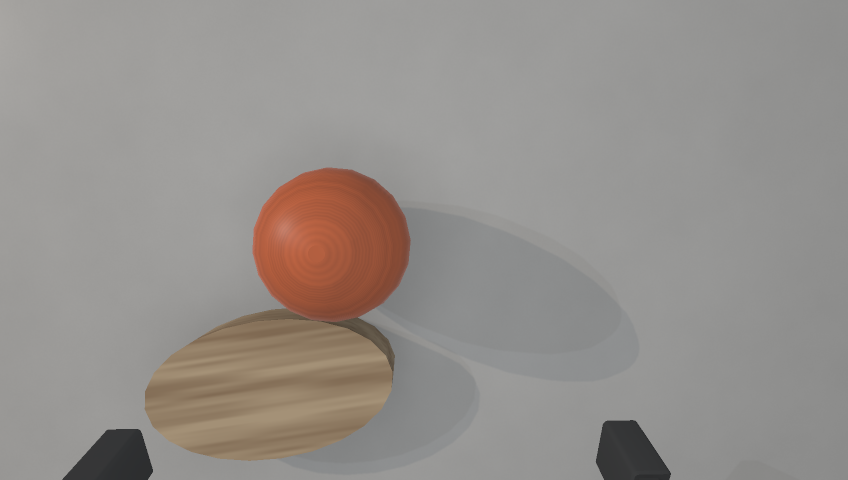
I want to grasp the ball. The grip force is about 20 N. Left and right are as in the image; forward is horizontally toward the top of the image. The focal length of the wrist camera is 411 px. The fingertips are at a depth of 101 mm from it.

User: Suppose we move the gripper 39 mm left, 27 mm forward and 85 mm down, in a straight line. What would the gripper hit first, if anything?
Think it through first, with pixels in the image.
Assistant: Path of the gripper's tip: (376, 446) to (306, 275)
Height above the table: 114 mm to 29 mm
Nothing is in the way.
Answer: Nothing

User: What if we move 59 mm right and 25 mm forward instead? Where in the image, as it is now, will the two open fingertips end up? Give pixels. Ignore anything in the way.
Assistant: (391, 349) and (839, 343)
